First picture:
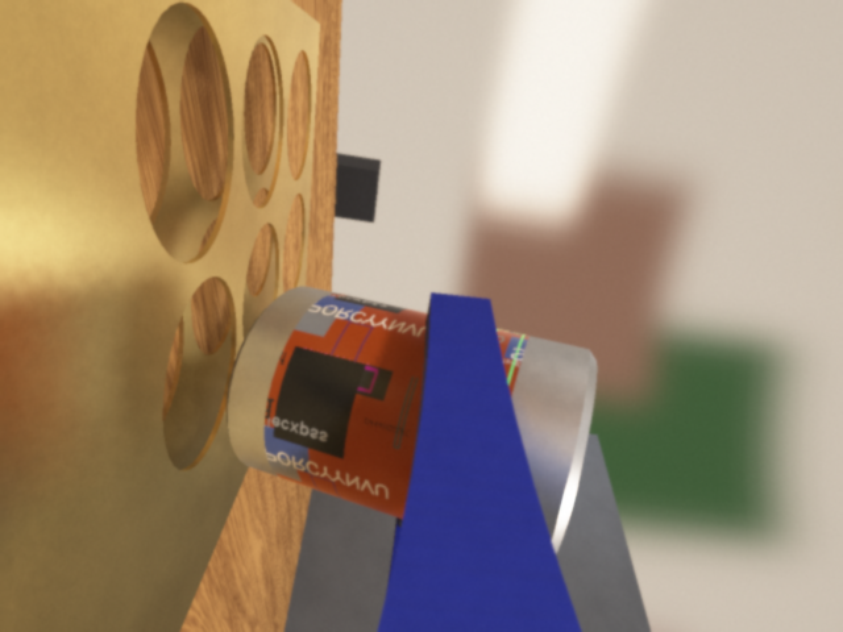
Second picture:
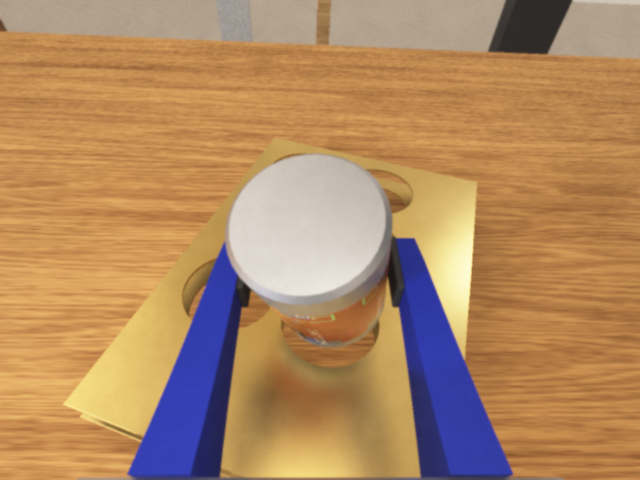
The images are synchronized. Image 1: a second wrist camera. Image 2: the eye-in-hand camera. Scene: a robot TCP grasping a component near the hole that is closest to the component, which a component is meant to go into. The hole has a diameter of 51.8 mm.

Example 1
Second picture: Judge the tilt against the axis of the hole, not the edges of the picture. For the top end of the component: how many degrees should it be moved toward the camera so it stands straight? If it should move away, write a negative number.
-20°
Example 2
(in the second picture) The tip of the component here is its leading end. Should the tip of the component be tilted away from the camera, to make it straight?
No
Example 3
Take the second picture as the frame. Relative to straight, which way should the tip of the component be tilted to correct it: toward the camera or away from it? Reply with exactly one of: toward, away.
toward
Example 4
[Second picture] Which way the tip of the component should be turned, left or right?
It should be turned to the left.
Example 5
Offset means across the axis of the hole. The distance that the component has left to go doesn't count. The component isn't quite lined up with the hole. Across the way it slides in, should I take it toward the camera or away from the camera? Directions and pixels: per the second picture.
toward
